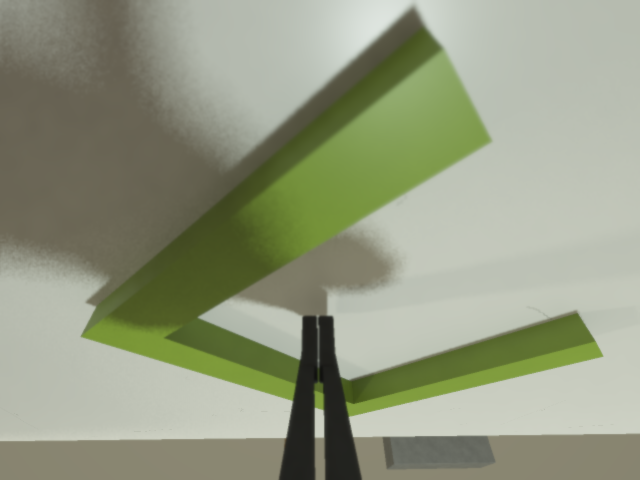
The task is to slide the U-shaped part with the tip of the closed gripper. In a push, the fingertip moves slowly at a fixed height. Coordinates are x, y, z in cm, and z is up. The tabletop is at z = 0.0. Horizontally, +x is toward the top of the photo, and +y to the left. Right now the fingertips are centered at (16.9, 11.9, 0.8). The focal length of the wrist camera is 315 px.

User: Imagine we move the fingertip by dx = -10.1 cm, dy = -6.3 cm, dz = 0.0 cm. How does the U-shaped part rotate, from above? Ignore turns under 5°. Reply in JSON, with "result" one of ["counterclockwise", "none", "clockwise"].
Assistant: {"result": "none"}
